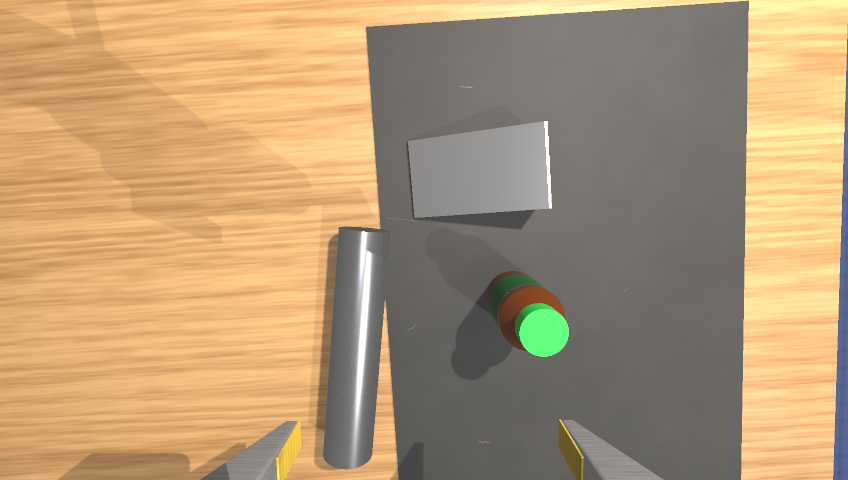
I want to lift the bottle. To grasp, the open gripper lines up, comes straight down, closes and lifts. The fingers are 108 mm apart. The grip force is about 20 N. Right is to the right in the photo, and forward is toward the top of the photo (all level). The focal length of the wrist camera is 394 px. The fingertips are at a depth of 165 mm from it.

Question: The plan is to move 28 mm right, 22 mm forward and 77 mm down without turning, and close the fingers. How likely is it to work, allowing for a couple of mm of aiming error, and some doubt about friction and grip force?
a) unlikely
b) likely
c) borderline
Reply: c
